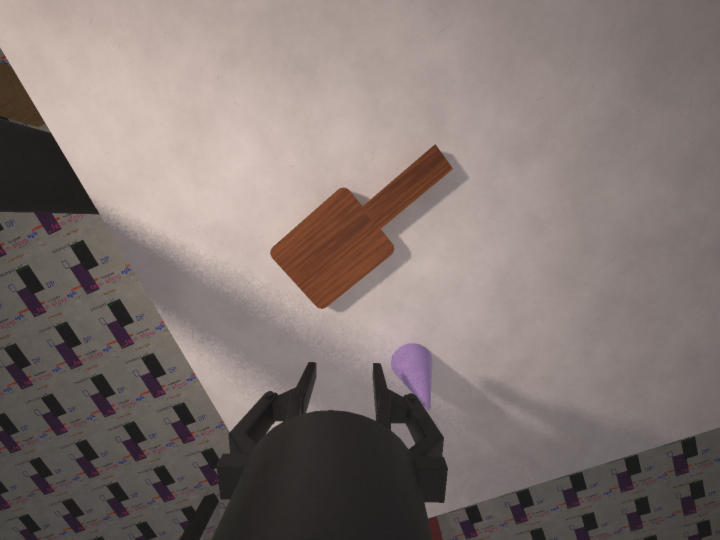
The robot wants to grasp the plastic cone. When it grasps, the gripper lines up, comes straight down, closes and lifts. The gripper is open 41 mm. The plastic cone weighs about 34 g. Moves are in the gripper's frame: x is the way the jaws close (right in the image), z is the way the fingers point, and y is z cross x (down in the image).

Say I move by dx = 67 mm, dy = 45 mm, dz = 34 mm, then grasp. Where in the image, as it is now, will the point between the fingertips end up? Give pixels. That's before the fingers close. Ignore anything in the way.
(421, 394)

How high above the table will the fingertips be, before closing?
45 mm

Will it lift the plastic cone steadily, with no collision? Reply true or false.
true

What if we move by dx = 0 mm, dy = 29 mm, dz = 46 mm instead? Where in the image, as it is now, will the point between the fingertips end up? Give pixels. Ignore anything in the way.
(347, 369)

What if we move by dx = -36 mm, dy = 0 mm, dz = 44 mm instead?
(307, 340)
